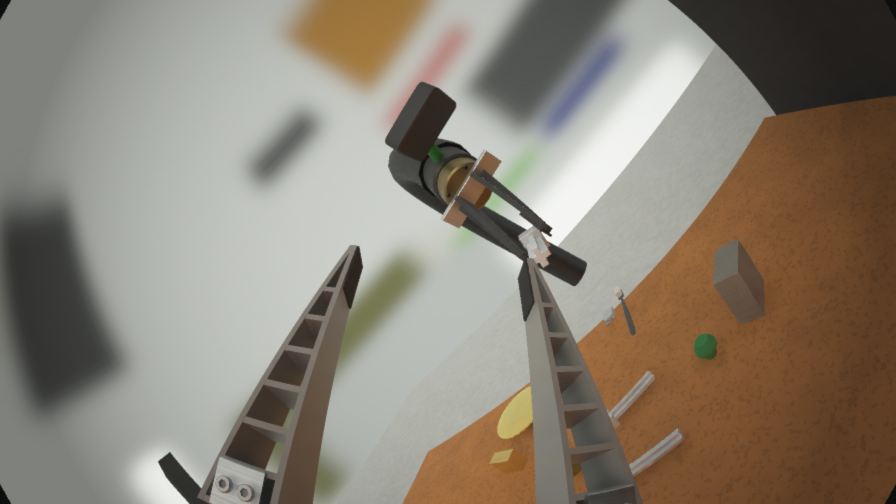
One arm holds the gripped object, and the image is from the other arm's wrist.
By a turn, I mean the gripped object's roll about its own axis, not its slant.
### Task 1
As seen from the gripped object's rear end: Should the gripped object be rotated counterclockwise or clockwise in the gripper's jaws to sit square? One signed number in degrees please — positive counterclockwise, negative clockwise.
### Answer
-21.3
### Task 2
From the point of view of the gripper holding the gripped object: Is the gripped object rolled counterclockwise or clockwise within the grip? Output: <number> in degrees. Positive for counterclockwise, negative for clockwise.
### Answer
21.3
